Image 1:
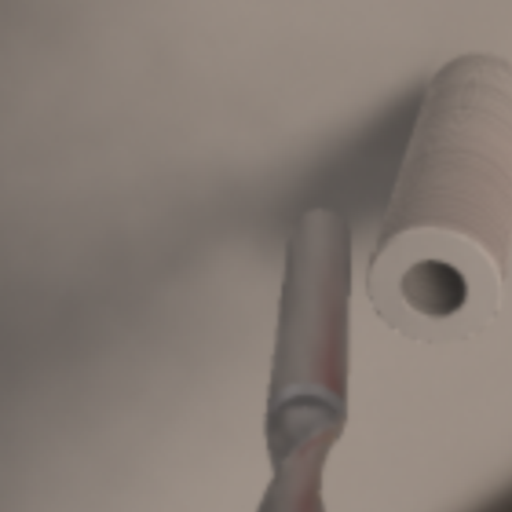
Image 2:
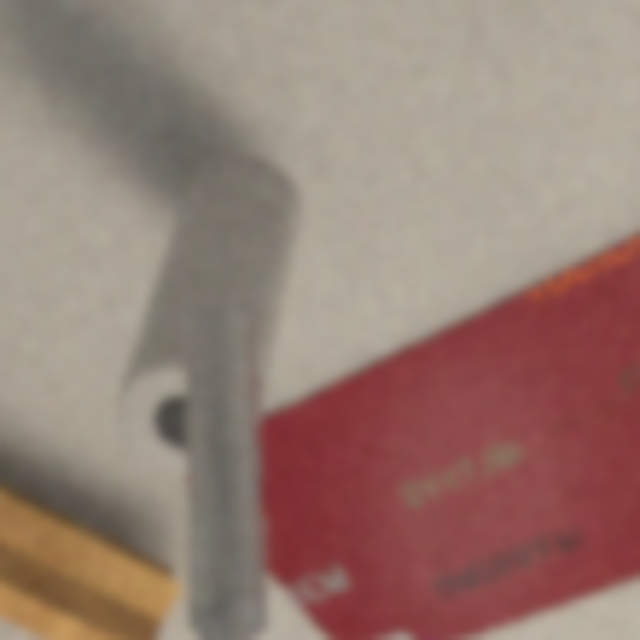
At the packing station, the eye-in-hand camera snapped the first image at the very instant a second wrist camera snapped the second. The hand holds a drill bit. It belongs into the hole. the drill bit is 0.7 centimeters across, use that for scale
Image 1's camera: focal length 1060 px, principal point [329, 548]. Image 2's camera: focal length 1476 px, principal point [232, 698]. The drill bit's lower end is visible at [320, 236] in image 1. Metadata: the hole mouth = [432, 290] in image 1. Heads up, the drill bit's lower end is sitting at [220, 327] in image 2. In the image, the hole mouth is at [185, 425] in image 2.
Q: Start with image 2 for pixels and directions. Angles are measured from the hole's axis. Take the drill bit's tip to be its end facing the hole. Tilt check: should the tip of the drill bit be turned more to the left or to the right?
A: right
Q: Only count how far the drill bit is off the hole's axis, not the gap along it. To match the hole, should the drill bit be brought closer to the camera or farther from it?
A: Farther
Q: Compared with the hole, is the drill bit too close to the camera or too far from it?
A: Too close
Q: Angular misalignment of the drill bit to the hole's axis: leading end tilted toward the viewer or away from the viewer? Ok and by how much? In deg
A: Toward, 7°
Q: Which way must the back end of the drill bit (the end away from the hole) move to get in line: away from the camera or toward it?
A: Toward it
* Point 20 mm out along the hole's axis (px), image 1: [403, 403]
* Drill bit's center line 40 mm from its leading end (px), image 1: [304, 442]
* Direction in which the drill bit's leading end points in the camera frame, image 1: [0.03, -0.65, 0.76]
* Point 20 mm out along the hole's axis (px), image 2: [152, 550]
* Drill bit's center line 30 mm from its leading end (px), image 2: [226, 565]
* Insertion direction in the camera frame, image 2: [0.15, -0.75, 0.64]
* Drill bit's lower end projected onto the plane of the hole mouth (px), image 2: [222, 323]
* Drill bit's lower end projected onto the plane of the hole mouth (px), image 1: [321, 232]
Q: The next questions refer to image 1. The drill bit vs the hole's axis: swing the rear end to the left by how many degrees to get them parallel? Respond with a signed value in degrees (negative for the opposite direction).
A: 8
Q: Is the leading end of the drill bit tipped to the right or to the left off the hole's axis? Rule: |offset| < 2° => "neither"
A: Left
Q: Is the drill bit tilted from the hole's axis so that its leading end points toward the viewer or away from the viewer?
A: Away
